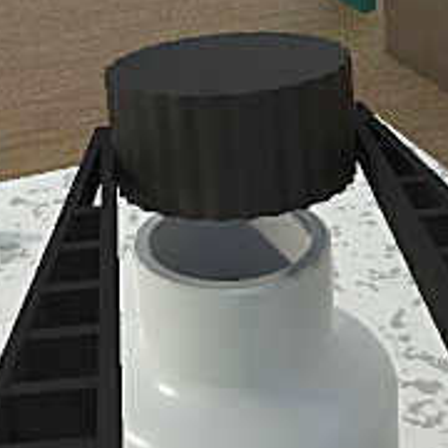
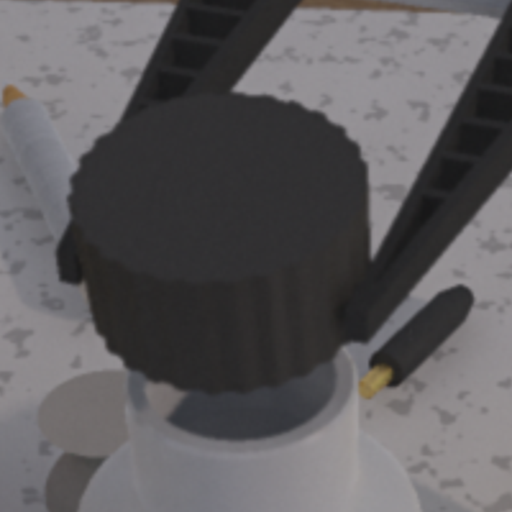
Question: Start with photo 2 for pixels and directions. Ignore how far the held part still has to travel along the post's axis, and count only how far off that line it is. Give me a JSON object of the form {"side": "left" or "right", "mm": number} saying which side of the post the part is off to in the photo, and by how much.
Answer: {"side": "left", "mm": 0.7}
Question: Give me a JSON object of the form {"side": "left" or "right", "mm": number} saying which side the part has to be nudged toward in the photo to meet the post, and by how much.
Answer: {"side": "right", "mm": 0.7}
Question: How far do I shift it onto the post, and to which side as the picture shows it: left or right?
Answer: 0.7 mm to the right
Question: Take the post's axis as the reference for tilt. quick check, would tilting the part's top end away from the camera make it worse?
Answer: no
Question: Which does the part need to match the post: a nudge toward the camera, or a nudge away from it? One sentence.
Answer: It needs a nudge toward the camera.
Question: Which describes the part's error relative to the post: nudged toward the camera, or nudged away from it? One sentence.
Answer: It's nudged away from the camera.
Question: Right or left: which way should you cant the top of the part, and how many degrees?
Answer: Right, 2.6 degrees
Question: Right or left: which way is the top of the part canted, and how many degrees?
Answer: Left, 2.6 degrees
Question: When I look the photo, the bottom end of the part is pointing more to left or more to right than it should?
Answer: right
